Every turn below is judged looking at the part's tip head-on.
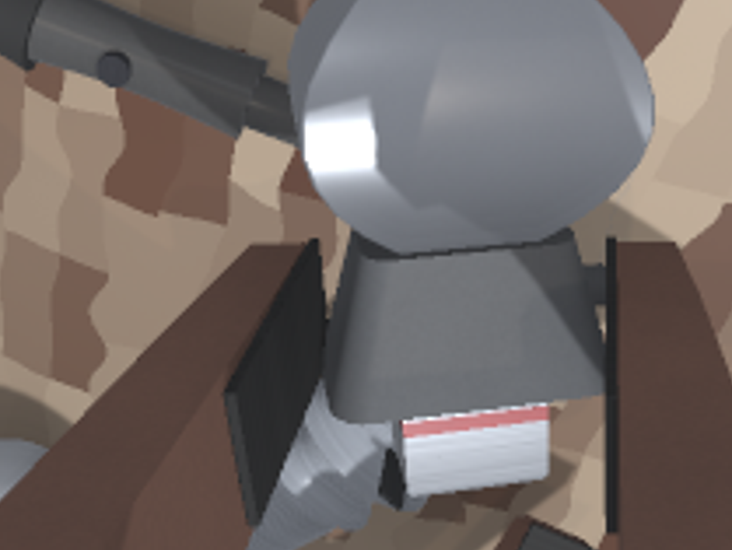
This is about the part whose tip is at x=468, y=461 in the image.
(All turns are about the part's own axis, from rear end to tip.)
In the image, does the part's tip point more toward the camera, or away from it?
away
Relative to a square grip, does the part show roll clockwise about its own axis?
yes
